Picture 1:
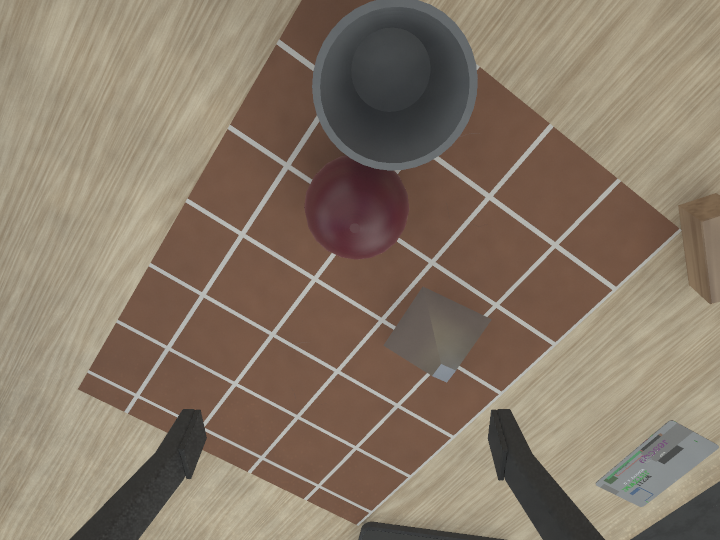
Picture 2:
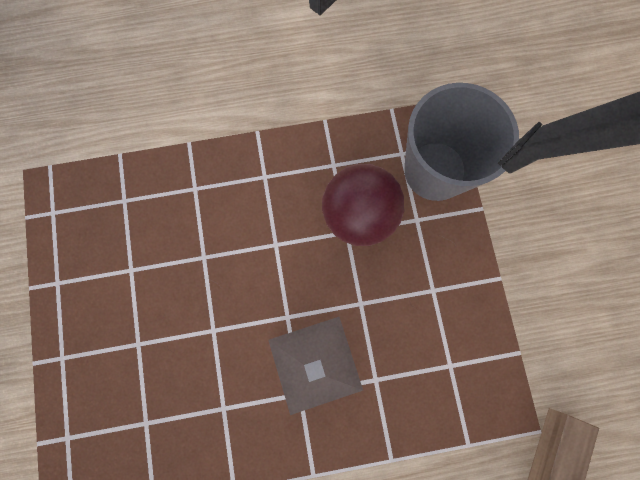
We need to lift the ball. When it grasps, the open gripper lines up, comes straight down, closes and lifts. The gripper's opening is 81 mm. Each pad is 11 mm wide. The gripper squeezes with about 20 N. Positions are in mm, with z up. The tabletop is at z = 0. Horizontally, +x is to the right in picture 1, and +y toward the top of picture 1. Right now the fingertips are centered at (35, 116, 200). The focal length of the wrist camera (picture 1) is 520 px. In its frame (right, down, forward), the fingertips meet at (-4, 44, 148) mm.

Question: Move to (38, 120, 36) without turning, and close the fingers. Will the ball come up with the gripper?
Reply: Yes

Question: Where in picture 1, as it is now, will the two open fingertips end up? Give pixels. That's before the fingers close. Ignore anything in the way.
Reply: (294, 206) and (439, 204)

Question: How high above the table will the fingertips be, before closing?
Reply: 36 mm

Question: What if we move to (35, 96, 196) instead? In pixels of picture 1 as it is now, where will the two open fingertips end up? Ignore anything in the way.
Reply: (216, 461) and (479, 462)

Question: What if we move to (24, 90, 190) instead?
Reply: (193, 458) and (441, 459)

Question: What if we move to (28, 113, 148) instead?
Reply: (228, 327) and (443, 326)
